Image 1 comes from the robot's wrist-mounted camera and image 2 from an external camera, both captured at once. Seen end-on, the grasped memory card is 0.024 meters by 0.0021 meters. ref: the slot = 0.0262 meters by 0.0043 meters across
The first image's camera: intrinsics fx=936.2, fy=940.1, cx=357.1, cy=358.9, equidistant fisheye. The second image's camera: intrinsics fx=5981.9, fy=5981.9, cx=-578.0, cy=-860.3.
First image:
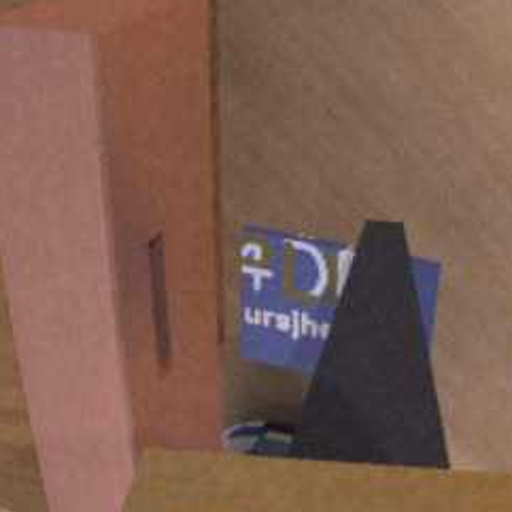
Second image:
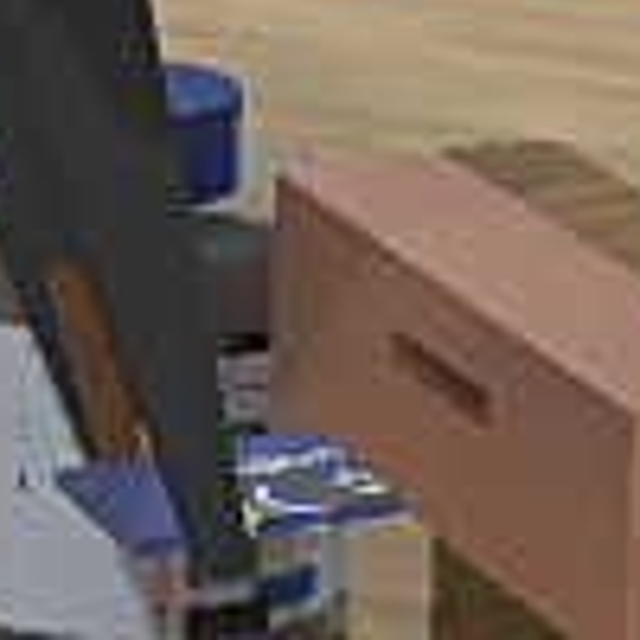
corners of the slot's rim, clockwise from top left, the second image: (390, 325), (490, 395), (489, 432), (390, 361)
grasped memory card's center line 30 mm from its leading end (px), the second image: (108, 511)
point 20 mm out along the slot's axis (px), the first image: (272, 338)
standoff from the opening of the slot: 9.8 mm
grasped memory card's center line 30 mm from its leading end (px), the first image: (420, 330)
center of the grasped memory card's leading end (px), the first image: (242, 293)
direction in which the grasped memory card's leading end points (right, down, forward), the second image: [0.97, -0.10, 0.24]
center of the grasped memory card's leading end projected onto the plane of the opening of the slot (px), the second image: (438, 461)

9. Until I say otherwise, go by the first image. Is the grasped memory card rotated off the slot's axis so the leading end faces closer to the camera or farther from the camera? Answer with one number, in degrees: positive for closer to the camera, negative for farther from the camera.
4.1
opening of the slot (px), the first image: (160, 309)

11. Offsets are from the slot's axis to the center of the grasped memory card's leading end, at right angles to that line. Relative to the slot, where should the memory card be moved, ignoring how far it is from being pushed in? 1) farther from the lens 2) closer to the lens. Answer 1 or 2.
2

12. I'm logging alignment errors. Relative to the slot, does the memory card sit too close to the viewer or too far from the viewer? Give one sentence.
It sits too far from the viewer.
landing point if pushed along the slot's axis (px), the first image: (190, 280)
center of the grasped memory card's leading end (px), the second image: (358, 469)
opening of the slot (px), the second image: (439, 378)

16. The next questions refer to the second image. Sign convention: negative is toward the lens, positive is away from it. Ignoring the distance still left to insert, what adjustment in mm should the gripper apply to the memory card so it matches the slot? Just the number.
-3.1

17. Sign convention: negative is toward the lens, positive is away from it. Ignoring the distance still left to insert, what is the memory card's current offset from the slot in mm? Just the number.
3.1

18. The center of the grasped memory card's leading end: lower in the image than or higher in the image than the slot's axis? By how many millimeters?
lower, 9.2 mm

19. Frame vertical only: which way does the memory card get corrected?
Toward the top
